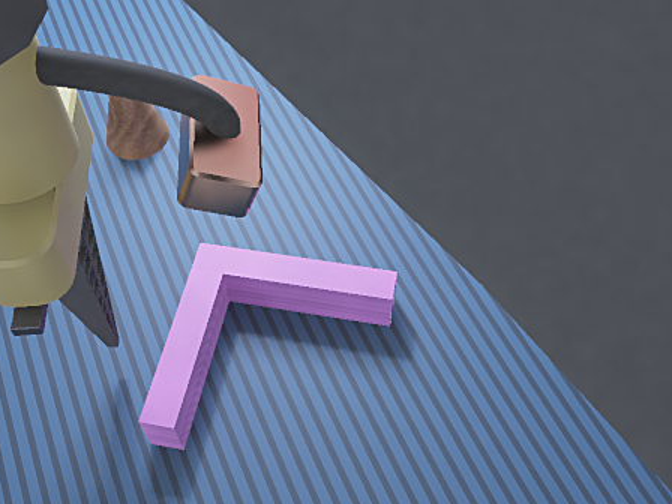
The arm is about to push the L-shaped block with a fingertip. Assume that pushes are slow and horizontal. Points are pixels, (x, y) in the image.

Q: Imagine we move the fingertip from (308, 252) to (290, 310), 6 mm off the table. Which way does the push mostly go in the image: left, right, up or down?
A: down

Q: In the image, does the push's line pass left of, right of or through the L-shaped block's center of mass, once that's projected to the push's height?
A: Right of it

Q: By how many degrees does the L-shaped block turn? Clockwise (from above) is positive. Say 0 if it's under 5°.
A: 11
